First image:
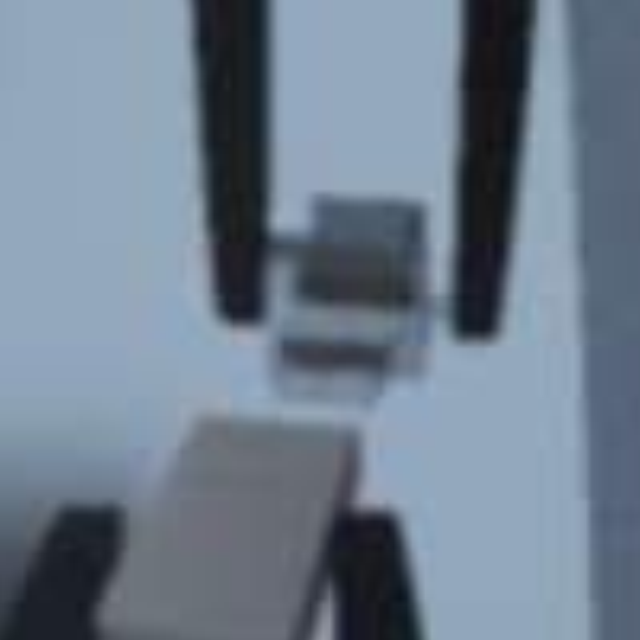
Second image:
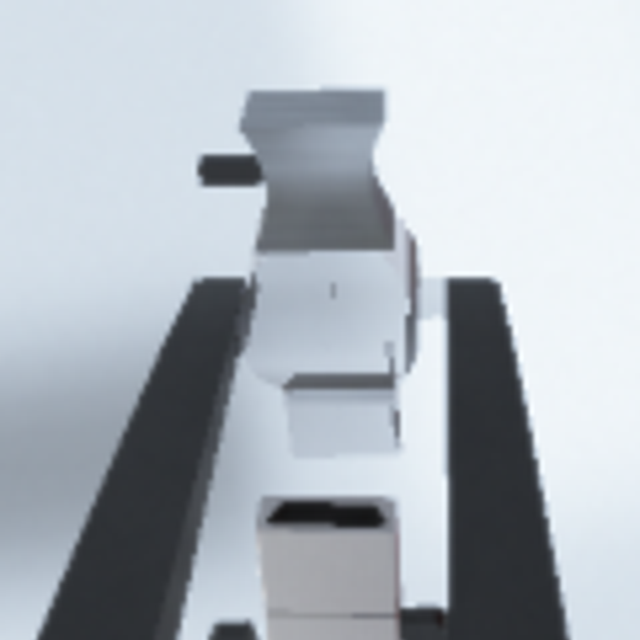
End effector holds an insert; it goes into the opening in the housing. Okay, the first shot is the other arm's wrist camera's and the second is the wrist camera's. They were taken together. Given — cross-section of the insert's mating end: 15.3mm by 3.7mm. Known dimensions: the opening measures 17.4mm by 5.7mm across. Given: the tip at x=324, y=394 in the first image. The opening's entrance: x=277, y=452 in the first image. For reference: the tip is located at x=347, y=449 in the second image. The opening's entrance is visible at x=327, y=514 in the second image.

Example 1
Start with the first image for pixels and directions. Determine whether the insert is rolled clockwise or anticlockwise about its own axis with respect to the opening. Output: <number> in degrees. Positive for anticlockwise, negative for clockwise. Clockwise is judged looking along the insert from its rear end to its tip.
1

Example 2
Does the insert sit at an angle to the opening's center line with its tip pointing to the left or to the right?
Right

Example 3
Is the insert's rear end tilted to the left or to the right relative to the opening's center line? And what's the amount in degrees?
Left, 3°

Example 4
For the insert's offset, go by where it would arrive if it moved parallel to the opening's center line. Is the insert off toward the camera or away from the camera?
toward the camera

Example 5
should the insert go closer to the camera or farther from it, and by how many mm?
farther from the camera, 2.9 mm

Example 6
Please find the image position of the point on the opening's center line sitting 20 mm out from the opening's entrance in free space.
x=304, y=382

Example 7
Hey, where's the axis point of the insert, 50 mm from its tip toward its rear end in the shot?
x=365, y=237

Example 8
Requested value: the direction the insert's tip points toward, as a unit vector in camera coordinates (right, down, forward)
[-0.11, 0.34, -0.93]

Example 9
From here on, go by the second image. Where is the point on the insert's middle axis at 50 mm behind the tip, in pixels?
x=316, y=132

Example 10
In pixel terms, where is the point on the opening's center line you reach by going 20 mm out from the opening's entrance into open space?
x=319, y=403

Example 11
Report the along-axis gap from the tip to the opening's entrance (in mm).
13.3 mm

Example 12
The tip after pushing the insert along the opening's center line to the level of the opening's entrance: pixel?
x=351, y=522

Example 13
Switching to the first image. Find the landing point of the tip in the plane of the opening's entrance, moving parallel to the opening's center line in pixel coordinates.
x=307, y=441

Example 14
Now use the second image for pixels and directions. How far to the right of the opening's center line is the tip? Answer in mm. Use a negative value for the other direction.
3.5
